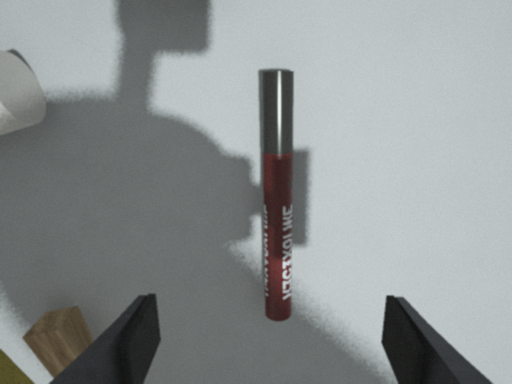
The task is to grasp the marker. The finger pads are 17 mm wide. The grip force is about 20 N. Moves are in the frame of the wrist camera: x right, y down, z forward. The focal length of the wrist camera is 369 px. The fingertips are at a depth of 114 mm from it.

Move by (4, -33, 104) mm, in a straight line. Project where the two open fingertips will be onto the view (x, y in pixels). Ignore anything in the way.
(211, 201) and (328, 201)

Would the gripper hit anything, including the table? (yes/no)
yes
